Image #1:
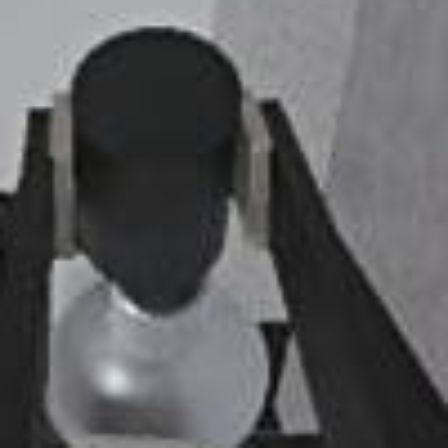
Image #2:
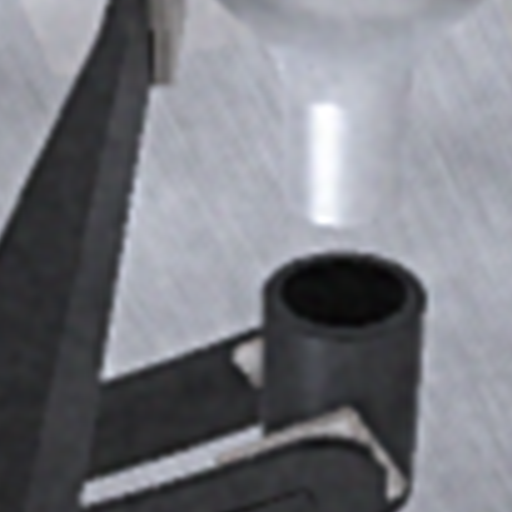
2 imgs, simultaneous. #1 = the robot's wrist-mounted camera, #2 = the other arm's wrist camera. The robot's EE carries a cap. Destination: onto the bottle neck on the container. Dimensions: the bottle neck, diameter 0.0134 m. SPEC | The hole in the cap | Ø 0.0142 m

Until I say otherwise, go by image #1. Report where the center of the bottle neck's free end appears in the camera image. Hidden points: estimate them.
(162, 275)
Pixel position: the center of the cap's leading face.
(153, 231)
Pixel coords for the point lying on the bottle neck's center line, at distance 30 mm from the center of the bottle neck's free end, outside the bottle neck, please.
(171, 153)
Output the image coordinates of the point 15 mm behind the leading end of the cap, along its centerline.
(154, 167)
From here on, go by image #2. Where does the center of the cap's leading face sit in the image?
(343, 292)
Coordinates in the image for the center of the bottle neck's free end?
(344, 195)
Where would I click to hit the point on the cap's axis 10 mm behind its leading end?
(341, 361)
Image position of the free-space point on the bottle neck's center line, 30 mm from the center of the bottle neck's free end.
(339, 404)
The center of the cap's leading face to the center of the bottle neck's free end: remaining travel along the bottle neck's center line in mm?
12.0 mm
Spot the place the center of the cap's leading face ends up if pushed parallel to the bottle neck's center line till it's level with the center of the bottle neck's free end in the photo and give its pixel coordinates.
(346, 202)
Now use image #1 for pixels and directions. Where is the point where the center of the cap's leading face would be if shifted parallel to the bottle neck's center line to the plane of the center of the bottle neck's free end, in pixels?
(151, 274)
